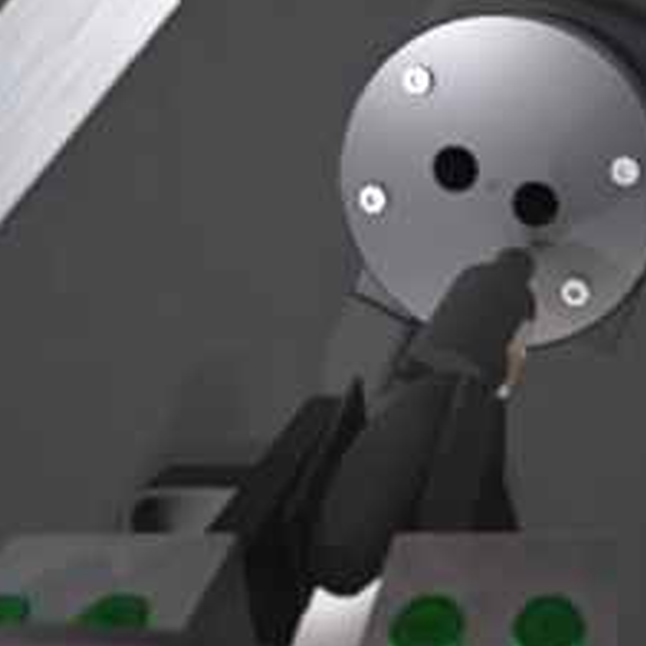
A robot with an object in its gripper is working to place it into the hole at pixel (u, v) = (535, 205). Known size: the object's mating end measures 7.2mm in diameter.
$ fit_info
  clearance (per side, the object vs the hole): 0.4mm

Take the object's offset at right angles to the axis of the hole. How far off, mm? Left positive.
2.0 mm
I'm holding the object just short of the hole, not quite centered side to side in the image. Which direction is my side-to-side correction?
Rightward.
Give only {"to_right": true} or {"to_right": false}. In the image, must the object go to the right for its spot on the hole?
{"to_right": true}
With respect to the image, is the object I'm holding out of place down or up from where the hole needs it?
down
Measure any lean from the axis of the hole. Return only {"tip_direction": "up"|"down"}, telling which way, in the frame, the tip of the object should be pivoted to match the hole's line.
{"tip_direction": "down"}
